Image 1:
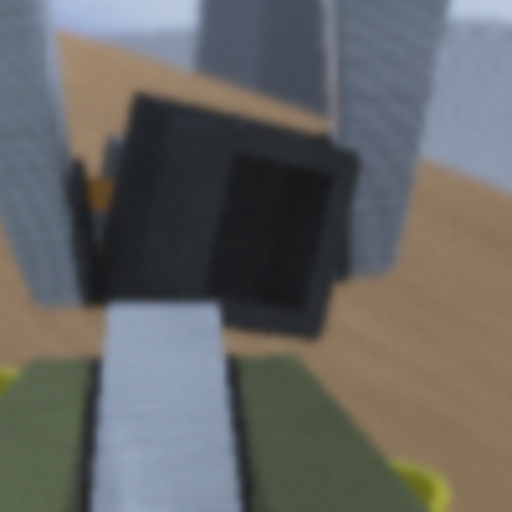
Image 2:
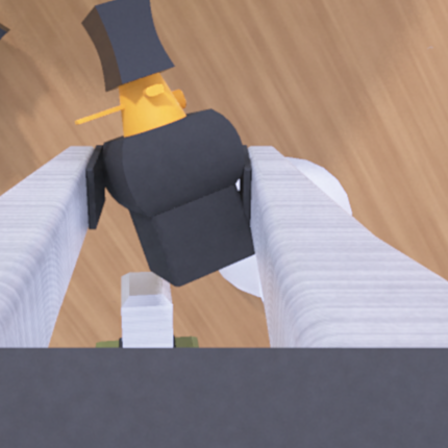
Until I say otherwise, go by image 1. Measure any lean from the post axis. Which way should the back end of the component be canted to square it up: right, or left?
It should be canted right.
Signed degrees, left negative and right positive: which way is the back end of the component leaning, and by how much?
-18.8°
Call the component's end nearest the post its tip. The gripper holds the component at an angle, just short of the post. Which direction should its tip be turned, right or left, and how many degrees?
Left, 18.8 degrees
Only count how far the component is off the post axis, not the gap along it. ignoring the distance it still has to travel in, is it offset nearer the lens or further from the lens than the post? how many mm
nearer the lens, 9.6 mm
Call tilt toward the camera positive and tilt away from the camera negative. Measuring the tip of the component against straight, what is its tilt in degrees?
+11.3°
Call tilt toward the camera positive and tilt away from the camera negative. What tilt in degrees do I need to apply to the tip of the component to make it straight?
-11.3°
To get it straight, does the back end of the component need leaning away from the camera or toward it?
Toward the camera
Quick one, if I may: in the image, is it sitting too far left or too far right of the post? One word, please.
right
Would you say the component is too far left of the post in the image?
No
